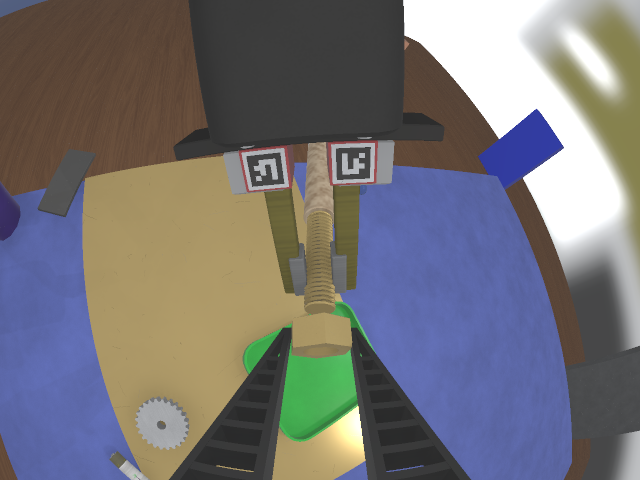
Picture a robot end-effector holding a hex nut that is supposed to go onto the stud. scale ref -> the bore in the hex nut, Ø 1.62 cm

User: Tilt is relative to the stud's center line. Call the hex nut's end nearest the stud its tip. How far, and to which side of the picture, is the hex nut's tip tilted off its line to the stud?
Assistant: 3° to the left
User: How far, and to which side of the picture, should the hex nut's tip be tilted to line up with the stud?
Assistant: 3° to the right
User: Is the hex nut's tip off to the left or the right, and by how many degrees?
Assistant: The left, 3°
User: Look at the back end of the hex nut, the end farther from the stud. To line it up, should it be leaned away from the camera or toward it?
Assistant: Toward it
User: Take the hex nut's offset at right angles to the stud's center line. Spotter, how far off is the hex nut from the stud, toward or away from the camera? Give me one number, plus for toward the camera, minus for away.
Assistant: +2 mm
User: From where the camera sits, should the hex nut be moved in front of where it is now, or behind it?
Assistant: behind
